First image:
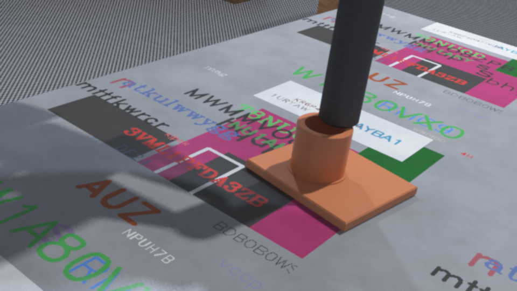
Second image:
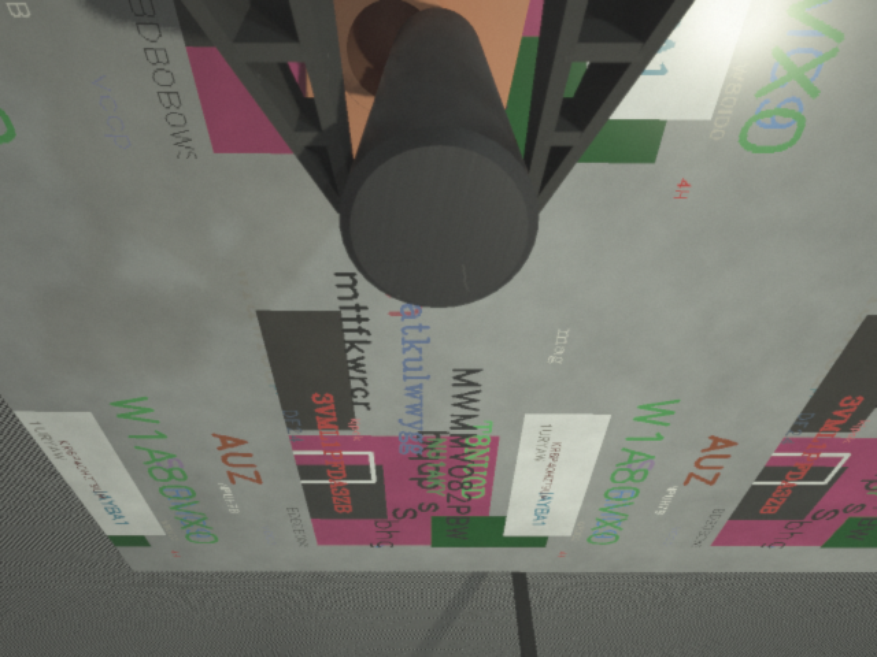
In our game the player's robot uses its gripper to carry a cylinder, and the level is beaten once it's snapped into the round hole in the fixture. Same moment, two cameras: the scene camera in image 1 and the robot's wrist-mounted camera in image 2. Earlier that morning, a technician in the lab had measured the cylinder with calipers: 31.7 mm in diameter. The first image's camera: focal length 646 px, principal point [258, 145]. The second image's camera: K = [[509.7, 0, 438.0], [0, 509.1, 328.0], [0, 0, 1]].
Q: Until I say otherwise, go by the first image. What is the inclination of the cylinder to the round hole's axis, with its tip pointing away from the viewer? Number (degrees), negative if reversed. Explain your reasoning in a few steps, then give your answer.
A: Tip at [338, 119]
50 mm back along its center line: [350, 59]
If it were straight, that would be at [350, 59]
The difference has a component of 0.0 px toward the viewer
At about 0.46 px/mm, that's 0.0 / 0.46 = 0.0 mm
Its back end leans asin(0.0 / 50) = 0° that way
So: 0
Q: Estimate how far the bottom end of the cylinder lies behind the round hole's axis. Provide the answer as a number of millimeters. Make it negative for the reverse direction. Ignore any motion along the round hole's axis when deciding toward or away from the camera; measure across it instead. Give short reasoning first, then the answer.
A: Tip at [338, 119], round hole at [325, 124]
Gap along the axis ≈ 0.2 mm
Pushed straight in, it lands at [338, 120]
Its miss has a component of 7.0 px away from the viewer
Scale that way ≈ 0.56 px/mm
Offset = 7.0 / 0.56 = 12.5 mm
So: 12.5
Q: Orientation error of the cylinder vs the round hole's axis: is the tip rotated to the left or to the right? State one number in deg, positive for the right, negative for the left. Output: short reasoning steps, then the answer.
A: Tip at [338, 119]
50 mm back along its center line: [350, 59]
If it were straight, that would be at [350, 59]
The difference has a component of 0.0 px to the right
At about 1.37 px/mm, that's 0.0 / 1.37 = 0.0 mm
Its back end leans asin(0.0 / 50) = 0° that way
So: 0
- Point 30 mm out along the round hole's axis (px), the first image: [332, 88]
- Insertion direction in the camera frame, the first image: [-0.12, 0.87, 0.47]
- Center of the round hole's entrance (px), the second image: [393, 53]
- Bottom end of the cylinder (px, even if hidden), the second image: [436, 59]
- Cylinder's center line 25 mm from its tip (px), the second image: [437, 76]
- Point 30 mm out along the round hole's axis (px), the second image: [386, 73]
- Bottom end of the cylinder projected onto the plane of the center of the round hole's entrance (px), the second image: [436, 59]
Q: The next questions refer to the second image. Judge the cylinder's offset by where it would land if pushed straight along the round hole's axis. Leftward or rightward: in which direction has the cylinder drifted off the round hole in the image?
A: Rightward
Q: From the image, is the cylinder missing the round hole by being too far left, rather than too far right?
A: No
